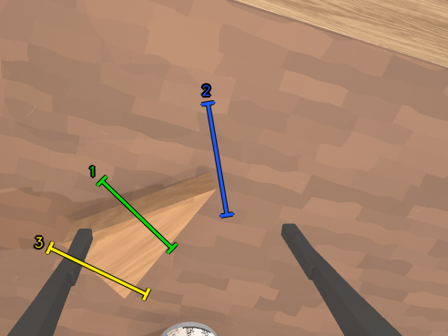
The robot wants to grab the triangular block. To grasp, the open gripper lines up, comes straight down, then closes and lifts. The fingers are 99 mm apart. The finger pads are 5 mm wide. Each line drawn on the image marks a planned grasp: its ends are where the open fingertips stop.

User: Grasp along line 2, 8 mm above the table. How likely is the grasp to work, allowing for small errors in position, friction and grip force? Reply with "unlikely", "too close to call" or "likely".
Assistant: unlikely
